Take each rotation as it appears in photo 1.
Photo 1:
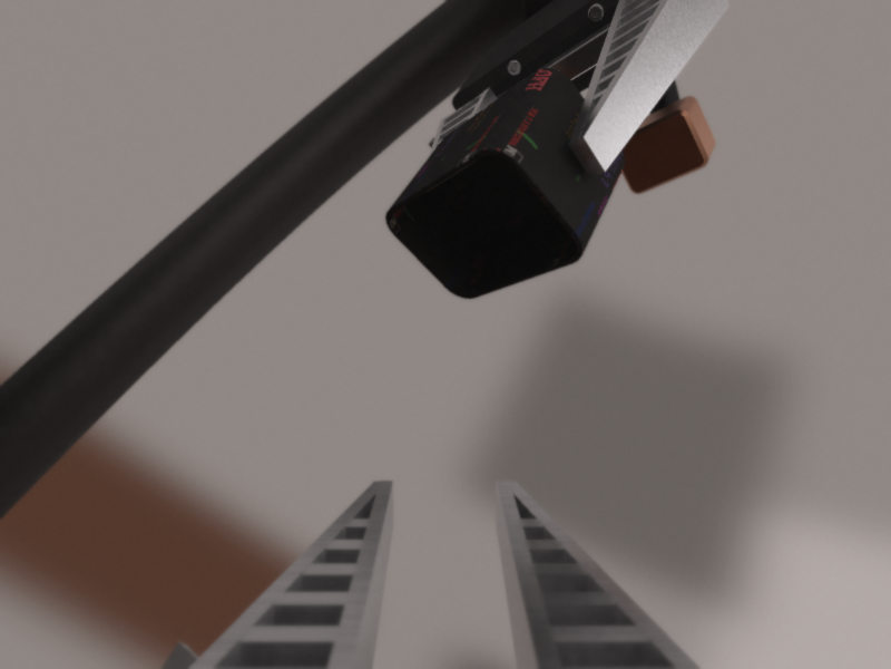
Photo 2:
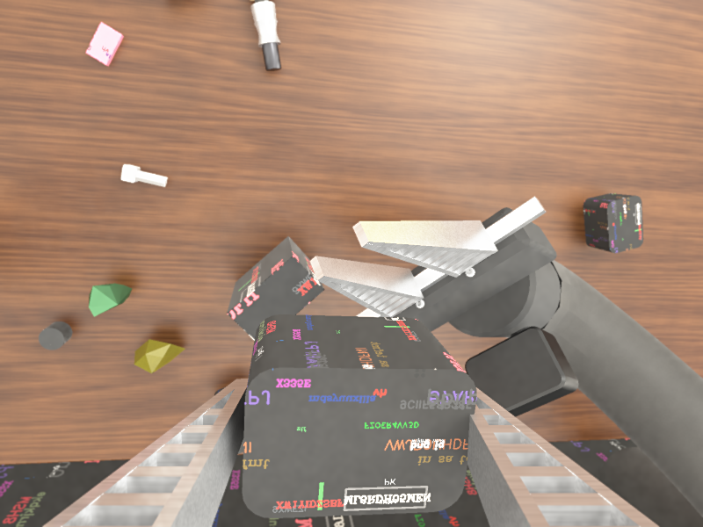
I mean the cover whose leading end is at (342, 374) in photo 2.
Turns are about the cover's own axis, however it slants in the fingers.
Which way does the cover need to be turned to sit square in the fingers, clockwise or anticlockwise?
Clockwise
